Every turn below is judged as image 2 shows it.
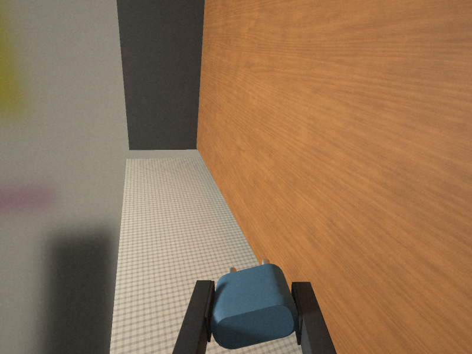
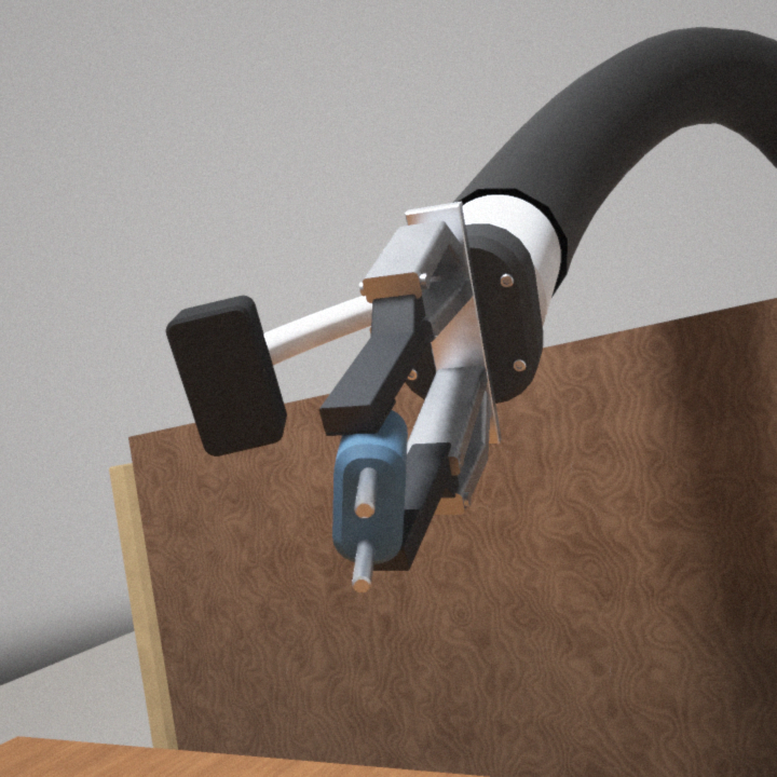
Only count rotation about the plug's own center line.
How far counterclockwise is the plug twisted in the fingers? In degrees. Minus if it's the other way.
-14
